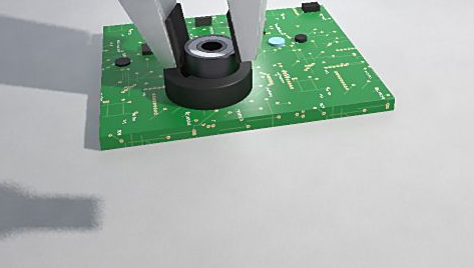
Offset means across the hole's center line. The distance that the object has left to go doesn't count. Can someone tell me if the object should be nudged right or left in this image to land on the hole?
It should be nudged left.
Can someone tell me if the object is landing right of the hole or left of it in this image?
It's landing right of it.
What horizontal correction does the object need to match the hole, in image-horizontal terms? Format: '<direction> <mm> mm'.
left 1.9 mm
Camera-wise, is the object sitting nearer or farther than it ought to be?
nearer
